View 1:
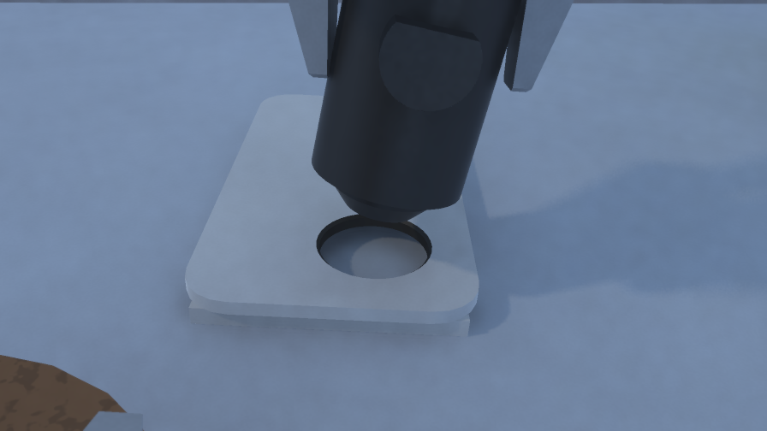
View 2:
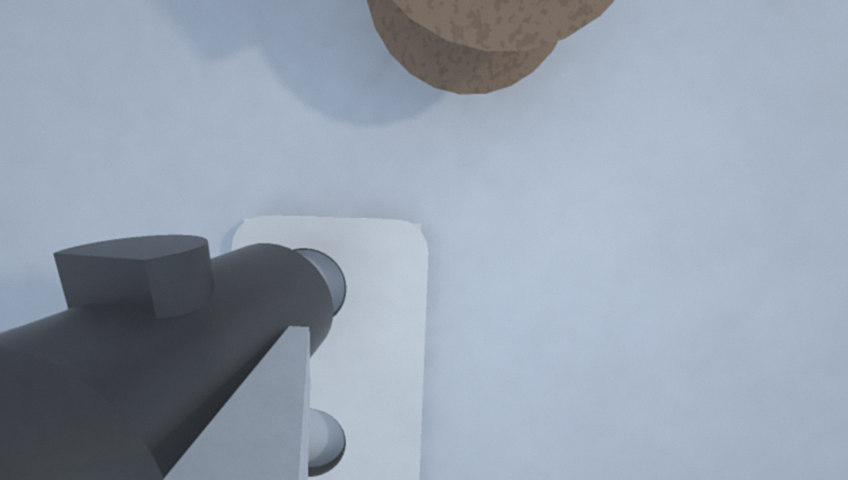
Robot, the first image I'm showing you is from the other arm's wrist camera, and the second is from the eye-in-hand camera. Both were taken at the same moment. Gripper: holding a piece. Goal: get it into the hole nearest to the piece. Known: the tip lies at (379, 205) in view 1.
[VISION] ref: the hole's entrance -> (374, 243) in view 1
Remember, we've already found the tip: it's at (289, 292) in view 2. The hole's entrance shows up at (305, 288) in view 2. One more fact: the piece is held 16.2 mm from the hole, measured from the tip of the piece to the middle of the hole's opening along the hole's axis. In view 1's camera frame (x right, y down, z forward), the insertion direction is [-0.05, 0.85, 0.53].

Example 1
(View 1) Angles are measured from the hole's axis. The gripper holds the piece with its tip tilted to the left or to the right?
The tip is tilted to the left.
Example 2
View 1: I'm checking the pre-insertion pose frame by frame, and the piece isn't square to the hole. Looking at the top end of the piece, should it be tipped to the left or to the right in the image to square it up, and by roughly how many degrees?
To the left, about 10°
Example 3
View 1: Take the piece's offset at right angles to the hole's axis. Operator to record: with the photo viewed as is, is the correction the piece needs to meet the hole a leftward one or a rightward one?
Leftward
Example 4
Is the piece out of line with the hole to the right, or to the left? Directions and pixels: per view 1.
right
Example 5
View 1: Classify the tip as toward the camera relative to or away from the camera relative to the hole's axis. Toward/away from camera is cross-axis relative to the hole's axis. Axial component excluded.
Toward
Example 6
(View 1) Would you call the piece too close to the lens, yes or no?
Yes
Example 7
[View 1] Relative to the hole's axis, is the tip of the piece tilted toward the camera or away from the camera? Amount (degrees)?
Toward, 6 deg
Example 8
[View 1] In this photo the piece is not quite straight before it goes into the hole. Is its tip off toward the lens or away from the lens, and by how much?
Toward the lens, 6°
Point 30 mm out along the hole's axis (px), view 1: (379, 158)
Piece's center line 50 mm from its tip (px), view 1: (421, 38)
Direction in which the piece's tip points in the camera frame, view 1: [-0.22, 0.88, 0.43]
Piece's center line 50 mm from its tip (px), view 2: (166, 381)
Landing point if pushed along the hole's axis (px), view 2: (303, 281)
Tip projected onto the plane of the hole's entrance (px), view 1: (376, 249)
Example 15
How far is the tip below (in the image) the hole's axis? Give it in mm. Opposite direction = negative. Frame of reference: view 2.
-3
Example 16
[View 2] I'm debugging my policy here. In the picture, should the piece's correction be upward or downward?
Downward
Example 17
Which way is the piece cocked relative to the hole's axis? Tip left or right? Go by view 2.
Right
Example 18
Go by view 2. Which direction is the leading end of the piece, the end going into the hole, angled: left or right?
right
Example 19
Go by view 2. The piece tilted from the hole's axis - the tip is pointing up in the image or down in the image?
Up
